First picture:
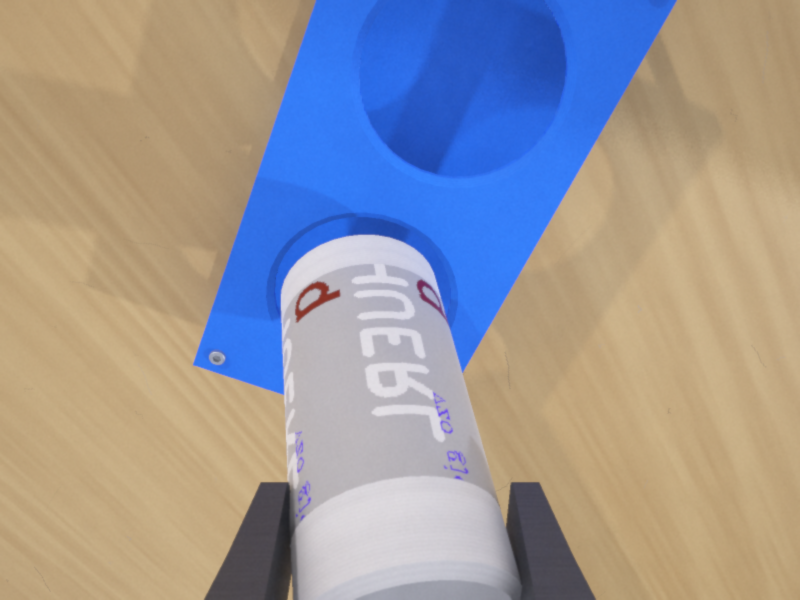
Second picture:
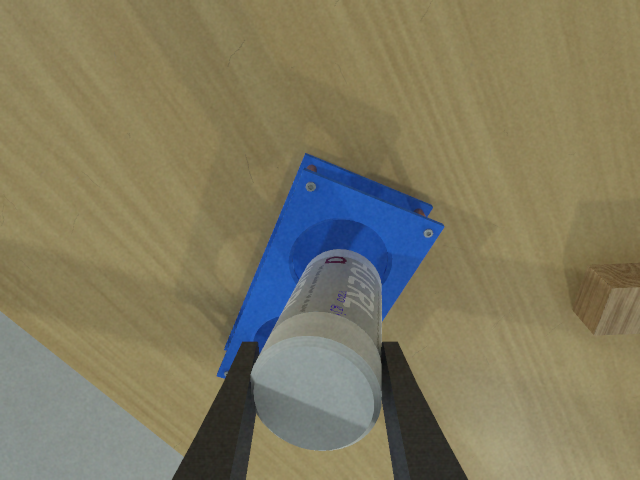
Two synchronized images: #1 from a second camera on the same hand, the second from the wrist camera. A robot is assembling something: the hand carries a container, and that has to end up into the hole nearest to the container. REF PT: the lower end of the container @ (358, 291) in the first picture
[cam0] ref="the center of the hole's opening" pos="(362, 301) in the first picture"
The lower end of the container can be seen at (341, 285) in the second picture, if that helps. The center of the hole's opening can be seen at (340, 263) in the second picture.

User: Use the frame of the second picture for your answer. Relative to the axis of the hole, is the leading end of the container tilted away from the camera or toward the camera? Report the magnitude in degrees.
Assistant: Away, 14°
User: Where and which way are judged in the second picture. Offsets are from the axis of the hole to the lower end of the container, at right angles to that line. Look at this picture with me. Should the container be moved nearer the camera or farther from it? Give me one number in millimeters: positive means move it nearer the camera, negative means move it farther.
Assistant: +7 mm
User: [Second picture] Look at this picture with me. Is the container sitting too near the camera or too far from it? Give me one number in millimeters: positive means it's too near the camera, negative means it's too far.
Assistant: -7 mm
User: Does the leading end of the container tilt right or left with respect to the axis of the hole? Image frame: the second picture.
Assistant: Right
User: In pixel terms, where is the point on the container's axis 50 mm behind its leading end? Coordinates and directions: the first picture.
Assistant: (386, 466)
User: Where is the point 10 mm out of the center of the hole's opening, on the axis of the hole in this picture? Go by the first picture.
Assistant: (360, 321)
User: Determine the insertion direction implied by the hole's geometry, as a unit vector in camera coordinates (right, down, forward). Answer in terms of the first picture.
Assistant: [0.00, -0.50, 0.87]
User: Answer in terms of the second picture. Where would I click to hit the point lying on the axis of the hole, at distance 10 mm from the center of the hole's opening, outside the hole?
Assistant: (341, 275)
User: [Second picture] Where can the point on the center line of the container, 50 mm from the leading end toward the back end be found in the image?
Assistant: (327, 341)
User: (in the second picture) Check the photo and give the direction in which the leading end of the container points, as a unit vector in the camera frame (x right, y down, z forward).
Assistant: [0.15, -0.28, 0.95]
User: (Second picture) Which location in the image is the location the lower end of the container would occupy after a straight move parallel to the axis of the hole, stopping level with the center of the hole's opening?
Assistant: (340, 276)
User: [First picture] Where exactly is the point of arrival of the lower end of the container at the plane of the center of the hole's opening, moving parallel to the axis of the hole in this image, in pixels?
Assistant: (360, 276)
